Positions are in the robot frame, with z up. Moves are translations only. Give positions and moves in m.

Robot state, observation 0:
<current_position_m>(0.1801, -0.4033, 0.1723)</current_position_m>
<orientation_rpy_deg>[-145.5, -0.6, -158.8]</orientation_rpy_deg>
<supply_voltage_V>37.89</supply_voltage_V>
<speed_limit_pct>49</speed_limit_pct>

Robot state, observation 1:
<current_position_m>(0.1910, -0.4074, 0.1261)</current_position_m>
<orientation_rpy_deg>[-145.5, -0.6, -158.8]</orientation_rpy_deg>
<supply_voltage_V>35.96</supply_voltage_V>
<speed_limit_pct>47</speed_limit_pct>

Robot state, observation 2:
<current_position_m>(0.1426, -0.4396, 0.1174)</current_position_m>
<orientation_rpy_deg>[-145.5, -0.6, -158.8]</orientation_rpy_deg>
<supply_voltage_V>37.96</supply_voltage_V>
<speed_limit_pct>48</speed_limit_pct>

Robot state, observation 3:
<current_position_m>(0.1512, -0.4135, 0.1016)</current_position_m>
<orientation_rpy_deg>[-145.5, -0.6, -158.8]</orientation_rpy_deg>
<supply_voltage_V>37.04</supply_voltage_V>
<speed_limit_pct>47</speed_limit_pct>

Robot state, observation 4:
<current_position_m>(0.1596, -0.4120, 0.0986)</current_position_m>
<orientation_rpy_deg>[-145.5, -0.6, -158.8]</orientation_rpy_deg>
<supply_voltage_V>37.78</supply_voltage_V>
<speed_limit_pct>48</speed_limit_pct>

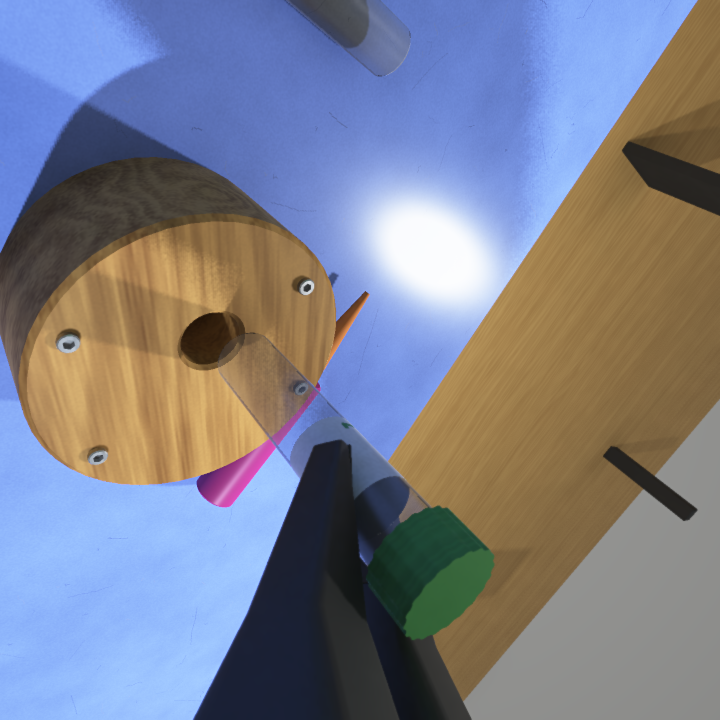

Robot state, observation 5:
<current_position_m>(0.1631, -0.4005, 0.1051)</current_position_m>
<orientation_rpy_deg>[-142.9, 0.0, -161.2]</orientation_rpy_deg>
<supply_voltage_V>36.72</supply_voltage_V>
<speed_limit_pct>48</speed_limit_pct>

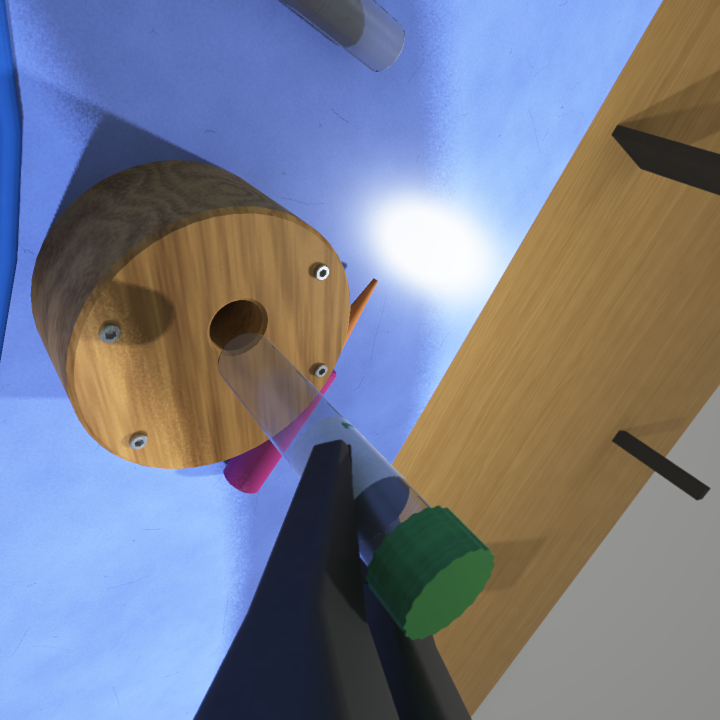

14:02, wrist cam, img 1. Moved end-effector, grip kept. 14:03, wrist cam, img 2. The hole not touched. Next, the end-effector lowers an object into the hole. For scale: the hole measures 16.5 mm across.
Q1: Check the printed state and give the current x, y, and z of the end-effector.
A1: (0.1631, -0.4005, 0.1051)
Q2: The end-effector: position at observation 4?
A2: (0.1596, -0.4120, 0.0986)
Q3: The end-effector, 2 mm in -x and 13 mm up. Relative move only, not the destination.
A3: (-0.0020, 0.0000, 0.0130)
